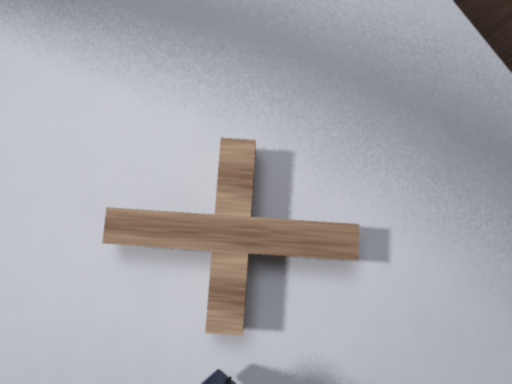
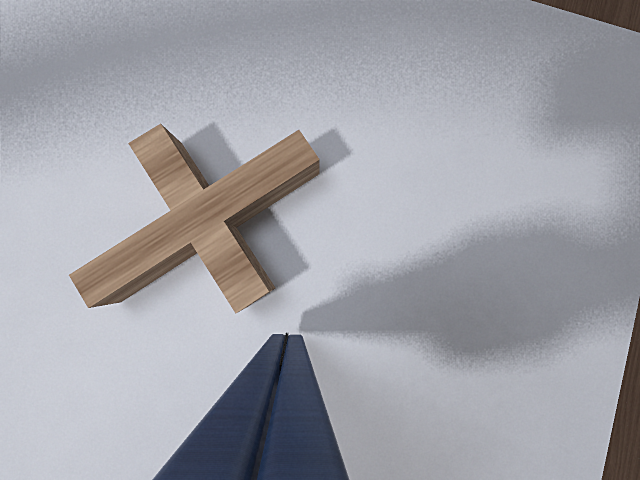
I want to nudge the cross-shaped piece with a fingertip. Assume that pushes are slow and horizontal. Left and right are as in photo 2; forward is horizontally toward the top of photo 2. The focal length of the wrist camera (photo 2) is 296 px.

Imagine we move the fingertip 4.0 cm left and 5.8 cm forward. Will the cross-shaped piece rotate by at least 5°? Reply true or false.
false

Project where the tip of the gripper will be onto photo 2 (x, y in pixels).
(211, 229)

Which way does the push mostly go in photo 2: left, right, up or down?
up

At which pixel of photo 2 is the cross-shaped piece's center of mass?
(206, 219)

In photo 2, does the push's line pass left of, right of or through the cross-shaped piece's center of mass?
Through it
